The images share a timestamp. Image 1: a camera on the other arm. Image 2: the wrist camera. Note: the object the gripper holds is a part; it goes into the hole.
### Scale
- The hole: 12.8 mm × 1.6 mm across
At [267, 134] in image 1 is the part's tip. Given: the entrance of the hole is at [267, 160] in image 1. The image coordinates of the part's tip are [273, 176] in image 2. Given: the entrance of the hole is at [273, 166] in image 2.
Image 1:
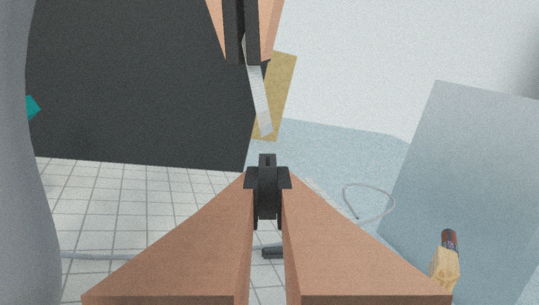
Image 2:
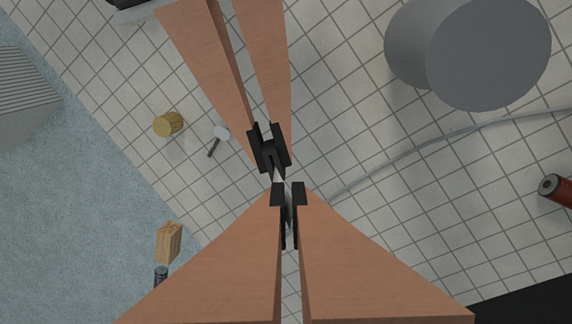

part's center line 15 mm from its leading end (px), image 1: [260, 99]
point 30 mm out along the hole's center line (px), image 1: [267, 90]
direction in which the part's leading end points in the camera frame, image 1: [0.20, 0.96, 0.21]
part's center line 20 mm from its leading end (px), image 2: [281, 193]
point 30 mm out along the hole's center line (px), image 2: [270, 187]
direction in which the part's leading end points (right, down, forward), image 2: [-0.21, -0.34, 0.92]
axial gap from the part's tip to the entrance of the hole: 11 mm
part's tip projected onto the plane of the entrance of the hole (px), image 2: [274, 169]
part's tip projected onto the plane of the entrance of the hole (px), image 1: [267, 158]
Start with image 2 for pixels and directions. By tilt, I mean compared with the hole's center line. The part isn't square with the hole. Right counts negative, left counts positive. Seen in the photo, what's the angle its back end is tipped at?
-13°
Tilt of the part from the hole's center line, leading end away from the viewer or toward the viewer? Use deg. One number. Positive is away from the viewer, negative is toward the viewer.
0
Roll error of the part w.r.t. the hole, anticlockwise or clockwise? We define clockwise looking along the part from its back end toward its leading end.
clockwise
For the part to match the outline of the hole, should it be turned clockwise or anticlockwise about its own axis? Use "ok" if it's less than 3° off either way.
anticlockwise
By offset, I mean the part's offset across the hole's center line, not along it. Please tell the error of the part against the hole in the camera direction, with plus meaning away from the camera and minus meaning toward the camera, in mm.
+2 mm
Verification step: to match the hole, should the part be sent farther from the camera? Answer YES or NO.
NO
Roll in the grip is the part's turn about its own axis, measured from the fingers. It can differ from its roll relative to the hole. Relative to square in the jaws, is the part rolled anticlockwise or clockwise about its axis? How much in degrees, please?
clockwise, 10°
